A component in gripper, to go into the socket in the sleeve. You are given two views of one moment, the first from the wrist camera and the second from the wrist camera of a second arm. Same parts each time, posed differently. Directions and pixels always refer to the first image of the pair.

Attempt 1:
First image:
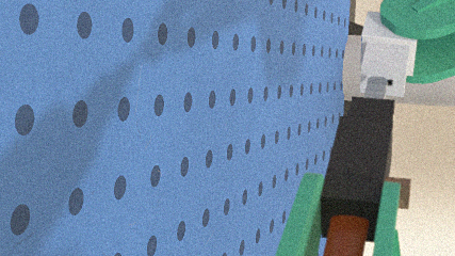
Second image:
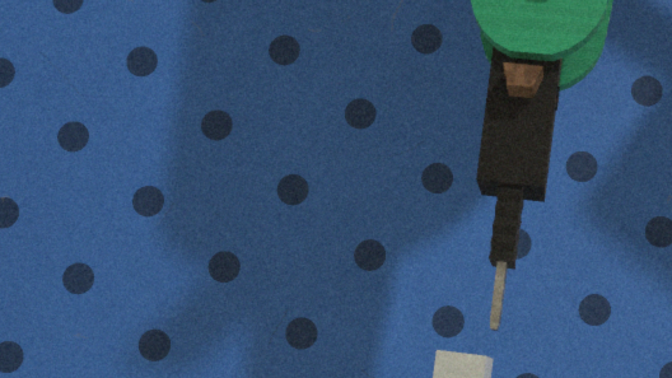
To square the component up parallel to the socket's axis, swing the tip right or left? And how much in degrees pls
0.0°

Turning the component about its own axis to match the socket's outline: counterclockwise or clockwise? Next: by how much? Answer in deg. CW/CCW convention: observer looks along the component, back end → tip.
2.1° clockwise
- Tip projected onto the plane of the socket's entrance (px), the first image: (380, 68)

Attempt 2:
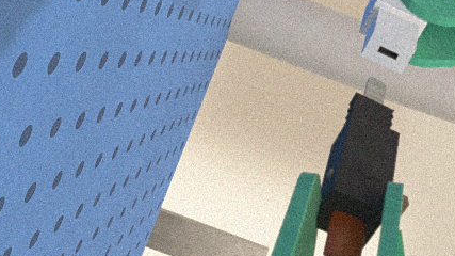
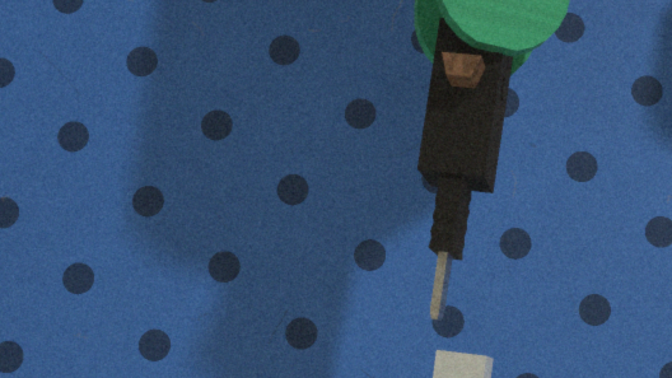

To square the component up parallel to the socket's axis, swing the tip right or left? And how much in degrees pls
0.0°

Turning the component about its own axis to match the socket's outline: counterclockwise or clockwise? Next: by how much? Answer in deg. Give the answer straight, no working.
1.6° counterclockwise
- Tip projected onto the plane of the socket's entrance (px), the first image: (379, 69)

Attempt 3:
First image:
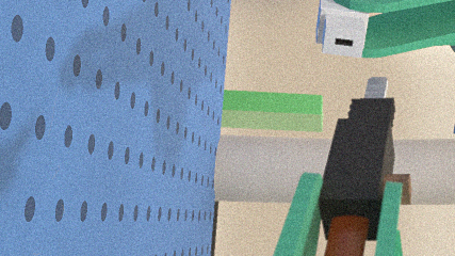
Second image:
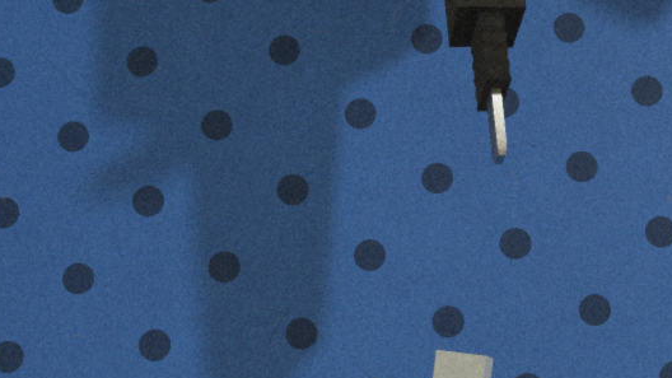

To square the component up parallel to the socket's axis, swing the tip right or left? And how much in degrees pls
12.5° left

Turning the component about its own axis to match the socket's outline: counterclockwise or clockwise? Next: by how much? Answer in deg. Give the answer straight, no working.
15.1° clockwise
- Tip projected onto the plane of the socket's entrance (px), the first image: (369, 37)

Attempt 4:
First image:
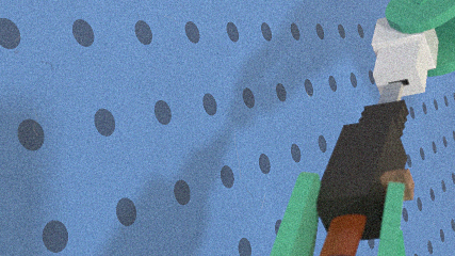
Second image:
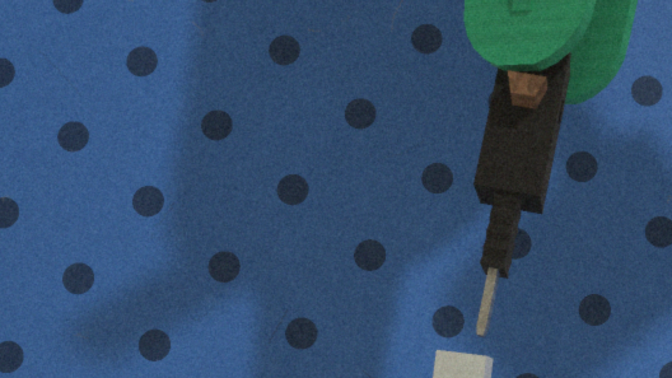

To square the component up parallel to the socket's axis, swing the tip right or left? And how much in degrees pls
4.6° left

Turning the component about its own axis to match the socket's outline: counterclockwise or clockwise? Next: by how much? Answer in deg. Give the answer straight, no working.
0.4° clockwise
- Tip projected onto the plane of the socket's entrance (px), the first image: (396, 76)

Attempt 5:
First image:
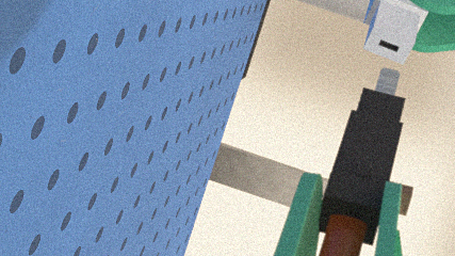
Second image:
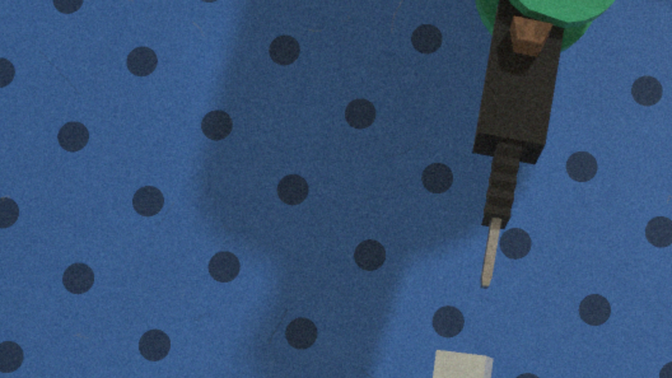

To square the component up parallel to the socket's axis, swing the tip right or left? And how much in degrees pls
2.1° left

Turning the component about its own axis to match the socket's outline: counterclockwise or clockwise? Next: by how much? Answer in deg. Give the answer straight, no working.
10.8° clockwise
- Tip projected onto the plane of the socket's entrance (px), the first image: (397, 42)
